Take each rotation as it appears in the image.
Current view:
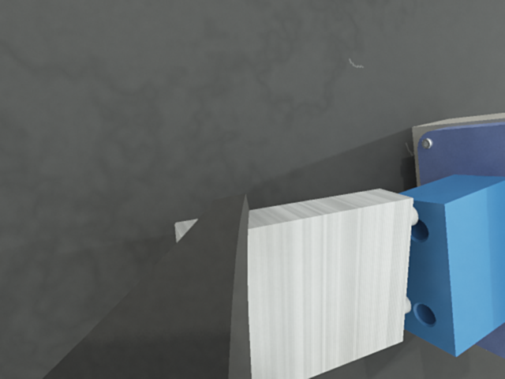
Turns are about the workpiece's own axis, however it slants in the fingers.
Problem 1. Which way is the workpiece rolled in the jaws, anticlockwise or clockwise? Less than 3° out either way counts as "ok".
clockwise
